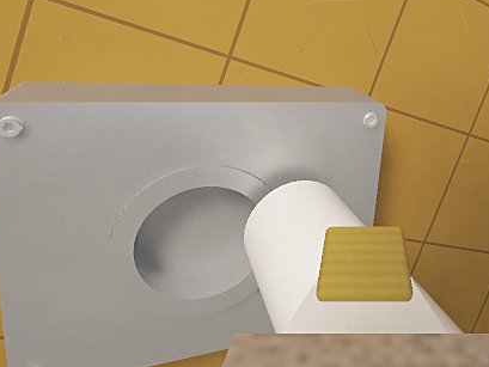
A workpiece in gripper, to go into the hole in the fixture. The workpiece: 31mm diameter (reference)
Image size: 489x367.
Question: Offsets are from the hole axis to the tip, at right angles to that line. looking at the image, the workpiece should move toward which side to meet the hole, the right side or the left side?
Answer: the left side
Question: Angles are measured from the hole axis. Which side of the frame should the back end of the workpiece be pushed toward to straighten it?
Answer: Left
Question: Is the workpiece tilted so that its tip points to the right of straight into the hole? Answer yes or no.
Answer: no
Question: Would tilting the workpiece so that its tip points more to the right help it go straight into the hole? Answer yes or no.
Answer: yes
